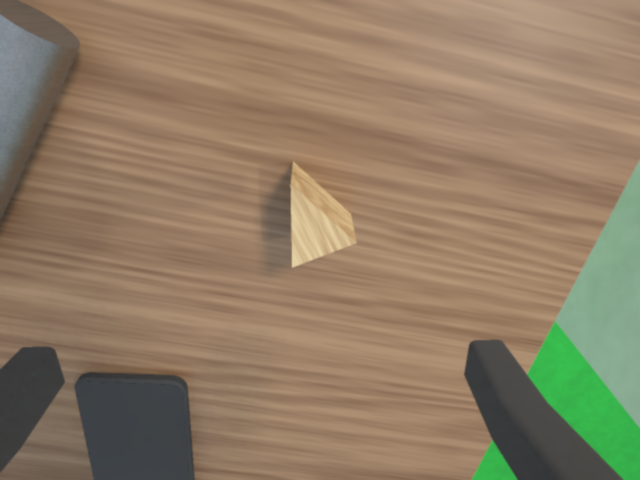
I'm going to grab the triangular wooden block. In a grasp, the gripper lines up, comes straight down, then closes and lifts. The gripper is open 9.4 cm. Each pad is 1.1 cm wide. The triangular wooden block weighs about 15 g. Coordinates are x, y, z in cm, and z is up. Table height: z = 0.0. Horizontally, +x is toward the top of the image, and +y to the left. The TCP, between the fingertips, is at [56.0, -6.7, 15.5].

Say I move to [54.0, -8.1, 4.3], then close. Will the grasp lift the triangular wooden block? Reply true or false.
false

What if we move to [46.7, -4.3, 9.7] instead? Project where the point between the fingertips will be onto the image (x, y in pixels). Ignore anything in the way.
[229, 444]

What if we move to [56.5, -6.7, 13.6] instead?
[269, 300]

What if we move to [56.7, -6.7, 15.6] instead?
[262, 342]

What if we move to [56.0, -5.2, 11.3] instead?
[229, 274]

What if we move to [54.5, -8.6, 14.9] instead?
[345, 390]

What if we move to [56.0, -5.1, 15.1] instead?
[200, 354]
